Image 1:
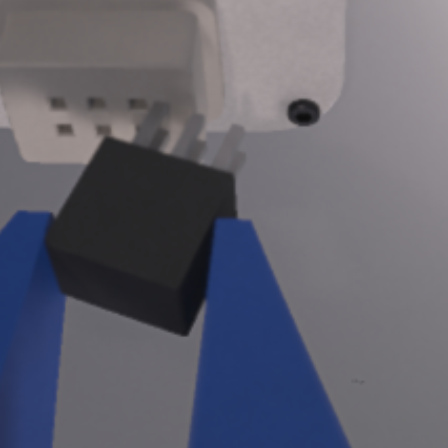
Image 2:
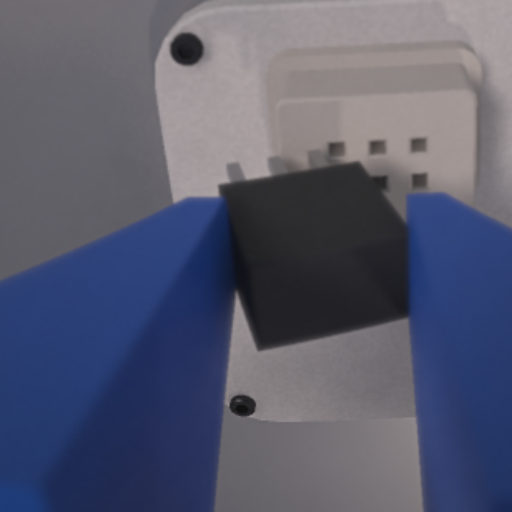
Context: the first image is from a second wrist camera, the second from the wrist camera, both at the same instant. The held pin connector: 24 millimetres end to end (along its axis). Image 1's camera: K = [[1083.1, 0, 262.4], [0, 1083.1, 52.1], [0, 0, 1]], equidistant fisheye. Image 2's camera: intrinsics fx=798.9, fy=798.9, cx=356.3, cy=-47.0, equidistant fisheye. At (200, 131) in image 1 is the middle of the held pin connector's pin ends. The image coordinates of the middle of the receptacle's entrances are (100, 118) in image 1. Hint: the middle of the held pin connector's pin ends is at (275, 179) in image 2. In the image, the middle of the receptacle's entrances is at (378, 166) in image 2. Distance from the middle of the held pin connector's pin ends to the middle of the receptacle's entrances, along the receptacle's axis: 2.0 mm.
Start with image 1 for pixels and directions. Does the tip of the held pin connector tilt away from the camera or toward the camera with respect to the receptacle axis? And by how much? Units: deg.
toward, 4°

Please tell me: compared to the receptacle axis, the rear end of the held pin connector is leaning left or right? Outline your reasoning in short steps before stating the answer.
Tip at (200, 131)
20 mm back along its center line: (131, 260)
If it were straight, that would be at (186, 270)
The difference has a component of 54.8 px left
At about 8.98 px/mm, that's 54.8 / 8.98 = 6.1 mm
Its rear end leans asin(6.1 / 20) = 18° that way, so its tip points right
Answer: left

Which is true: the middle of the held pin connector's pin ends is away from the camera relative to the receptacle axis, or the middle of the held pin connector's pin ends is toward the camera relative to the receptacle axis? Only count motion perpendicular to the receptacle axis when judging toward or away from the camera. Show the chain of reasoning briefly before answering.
Image 1: tip at (200, 131), receptacle at (100, 118)
Image 2: tip at (275, 179), receptacle at (378, 166)
Let g be the gap along the axis, d the offset away from image 1's camera, and s the offset to the right in image 1
s ≈ 12.5 mm
In image 1 it looks -0.7 mm out along the axis: 0.78 g + 0.63 d - 0.04 s = -0.7
In image 2 it looks 0.8 mm out along the axis: 0.49 g - 0.85 d - 0.21 s = 0.8
Solving: g = 2.0 mm, d = -2.9 mm
Answer: toward

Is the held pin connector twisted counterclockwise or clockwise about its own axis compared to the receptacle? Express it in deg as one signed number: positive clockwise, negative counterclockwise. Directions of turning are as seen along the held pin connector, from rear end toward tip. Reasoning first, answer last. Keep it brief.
Across its tip, its midline runs from (157, 118) to (245, 143)
Matched to the receptacle, that would run from (157, 119) to (245, 143)
So it's rolled about 1° clockwise
Answer: +1
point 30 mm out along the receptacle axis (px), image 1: (62, 329)
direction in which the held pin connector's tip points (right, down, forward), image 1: [0.35, -0.68, 0.64]
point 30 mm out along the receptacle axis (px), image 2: (391, 321)
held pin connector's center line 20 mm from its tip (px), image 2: (321, 270)
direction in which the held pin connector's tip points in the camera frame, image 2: [-0.32, -0.22, 0.92]
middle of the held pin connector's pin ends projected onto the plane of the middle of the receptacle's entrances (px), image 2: (276, 172)
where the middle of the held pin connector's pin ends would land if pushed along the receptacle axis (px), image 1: (201, 118)

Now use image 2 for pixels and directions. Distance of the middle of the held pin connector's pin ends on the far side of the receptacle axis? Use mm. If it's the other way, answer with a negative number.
+1.5

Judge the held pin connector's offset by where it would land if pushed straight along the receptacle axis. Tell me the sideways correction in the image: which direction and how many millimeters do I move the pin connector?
Right, 12.8 mm

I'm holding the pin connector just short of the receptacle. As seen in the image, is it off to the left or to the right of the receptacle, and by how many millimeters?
To the left, 12.8 mm
